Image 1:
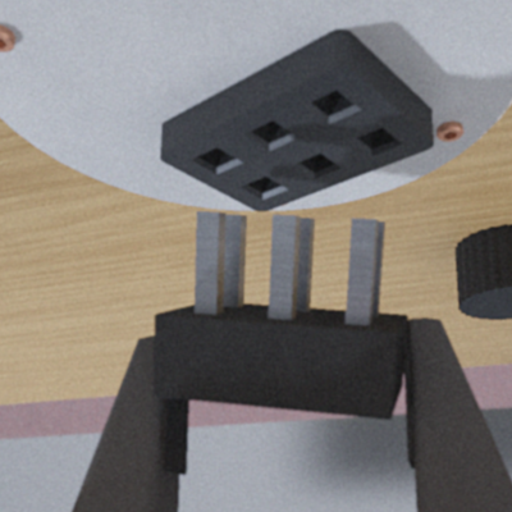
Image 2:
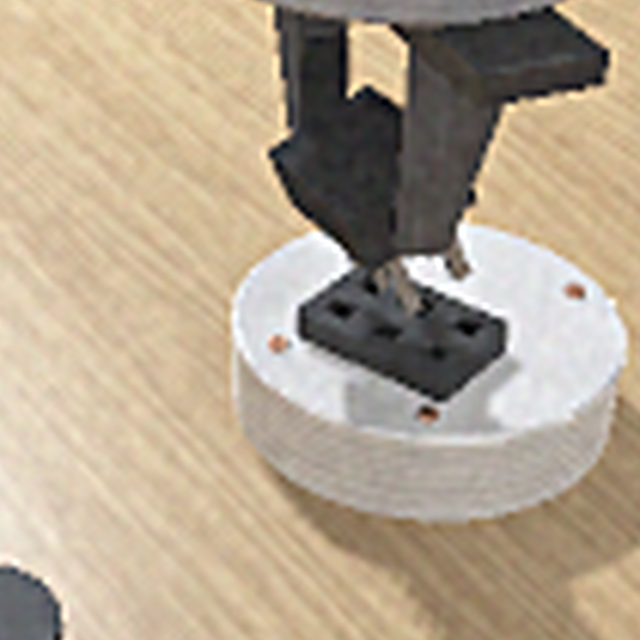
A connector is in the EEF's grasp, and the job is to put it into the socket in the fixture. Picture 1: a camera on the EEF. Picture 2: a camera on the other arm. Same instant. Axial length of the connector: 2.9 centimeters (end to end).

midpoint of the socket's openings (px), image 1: x=294, y=152
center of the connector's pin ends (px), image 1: x=295, y=216
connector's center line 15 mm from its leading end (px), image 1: x=290, y=309
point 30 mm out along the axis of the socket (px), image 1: x=295, y=326
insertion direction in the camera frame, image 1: [-0.01, -0.97, 0.25]
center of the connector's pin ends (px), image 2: x=408, y=267
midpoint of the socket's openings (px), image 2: x=403, y=316
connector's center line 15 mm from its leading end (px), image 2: x=382, y=207
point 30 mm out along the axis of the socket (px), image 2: x=416, y=184
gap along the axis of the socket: 12 mm
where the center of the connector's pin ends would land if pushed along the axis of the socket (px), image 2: x=404, y=316
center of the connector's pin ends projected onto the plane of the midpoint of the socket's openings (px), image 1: x=294, y=152
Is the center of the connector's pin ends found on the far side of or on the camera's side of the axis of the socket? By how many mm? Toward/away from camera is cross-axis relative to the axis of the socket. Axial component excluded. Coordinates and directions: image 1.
0 mm
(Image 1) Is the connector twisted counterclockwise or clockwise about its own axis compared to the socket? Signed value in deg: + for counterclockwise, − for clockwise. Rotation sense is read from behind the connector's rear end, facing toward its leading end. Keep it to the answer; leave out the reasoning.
-27.3
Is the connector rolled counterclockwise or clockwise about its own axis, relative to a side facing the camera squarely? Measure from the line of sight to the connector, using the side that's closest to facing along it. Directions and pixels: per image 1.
counterclockwise
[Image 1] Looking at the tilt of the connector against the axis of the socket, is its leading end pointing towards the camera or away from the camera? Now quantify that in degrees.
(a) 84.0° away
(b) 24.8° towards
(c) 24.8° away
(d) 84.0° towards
b
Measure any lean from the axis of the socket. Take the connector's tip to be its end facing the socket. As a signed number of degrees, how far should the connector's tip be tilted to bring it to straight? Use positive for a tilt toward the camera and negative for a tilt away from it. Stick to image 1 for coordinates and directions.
-24.8°
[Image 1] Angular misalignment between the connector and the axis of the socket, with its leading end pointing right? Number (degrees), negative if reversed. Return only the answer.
3.0
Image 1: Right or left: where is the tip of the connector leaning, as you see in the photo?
right
